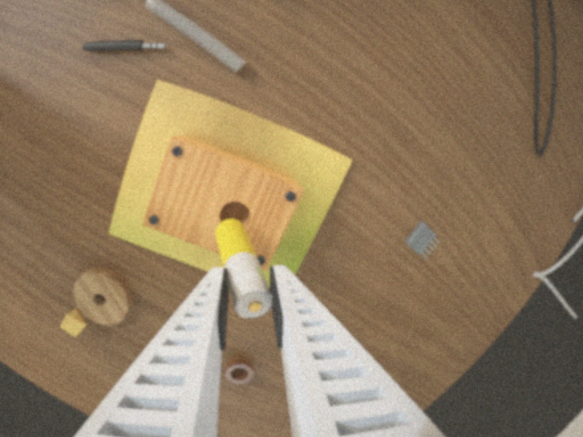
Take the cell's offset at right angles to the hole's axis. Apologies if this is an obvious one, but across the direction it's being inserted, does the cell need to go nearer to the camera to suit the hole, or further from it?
nearer
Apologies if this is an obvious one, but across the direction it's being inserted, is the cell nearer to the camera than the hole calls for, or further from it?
further
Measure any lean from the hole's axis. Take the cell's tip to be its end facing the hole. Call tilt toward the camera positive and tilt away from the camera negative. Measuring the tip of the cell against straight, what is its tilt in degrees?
+12°
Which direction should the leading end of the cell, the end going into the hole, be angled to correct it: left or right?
right
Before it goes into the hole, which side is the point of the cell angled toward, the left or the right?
It's angled toward the left.
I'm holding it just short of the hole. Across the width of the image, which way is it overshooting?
To the left.
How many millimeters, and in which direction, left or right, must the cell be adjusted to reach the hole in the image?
1.5 mm, right
